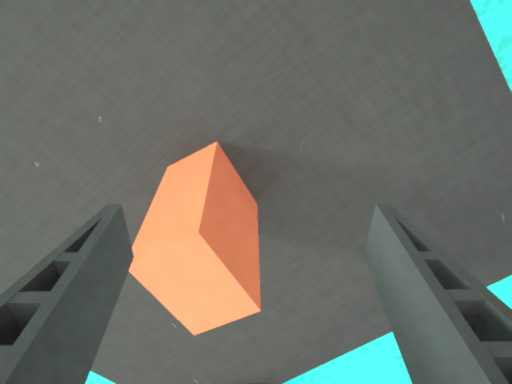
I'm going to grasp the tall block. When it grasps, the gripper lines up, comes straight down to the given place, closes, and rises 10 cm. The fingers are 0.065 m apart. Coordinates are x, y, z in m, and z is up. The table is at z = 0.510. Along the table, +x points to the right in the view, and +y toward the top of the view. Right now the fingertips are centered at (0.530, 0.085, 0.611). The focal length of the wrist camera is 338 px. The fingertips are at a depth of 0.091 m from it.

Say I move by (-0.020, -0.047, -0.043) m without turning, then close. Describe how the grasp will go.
It's held firmly, and lifts cleanly.

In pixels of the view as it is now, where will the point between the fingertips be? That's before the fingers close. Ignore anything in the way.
(205, 254)

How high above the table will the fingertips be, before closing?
0.058 m

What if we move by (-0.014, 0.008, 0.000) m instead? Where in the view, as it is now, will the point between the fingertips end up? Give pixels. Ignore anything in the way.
(193, 208)

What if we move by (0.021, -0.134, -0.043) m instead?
(288, 365)

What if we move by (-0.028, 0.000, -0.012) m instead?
(154, 207)

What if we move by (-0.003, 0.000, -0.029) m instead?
(241, 177)
